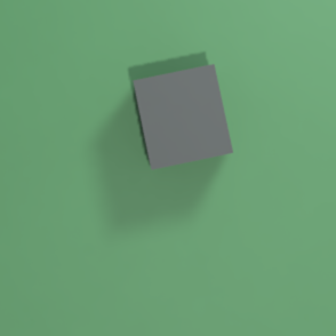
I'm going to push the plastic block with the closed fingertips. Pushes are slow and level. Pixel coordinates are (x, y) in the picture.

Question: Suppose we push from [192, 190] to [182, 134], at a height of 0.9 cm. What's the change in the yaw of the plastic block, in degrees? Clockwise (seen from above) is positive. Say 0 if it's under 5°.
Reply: 0
